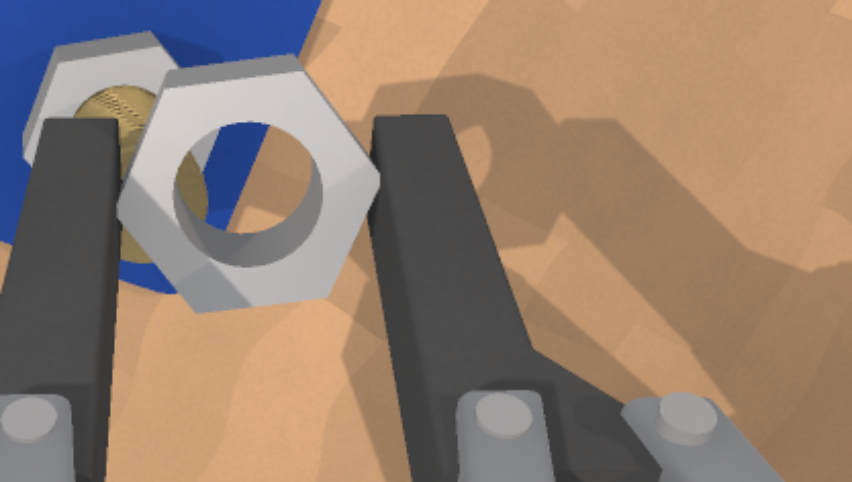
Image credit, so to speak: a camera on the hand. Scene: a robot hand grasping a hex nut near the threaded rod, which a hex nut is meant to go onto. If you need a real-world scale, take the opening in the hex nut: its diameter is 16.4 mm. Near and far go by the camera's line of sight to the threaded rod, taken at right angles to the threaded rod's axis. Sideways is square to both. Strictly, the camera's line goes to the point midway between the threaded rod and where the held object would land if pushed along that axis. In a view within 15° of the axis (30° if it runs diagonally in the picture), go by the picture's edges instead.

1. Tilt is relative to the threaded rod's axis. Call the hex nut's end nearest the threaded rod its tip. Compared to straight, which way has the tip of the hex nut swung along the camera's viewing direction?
Away from the camera
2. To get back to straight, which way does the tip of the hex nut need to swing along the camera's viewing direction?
Toward the camera
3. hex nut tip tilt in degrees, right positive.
6
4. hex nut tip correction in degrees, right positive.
-6
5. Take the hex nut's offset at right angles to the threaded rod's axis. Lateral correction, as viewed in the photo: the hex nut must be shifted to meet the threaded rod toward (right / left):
Left
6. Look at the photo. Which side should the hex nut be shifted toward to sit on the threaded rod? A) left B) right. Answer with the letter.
A
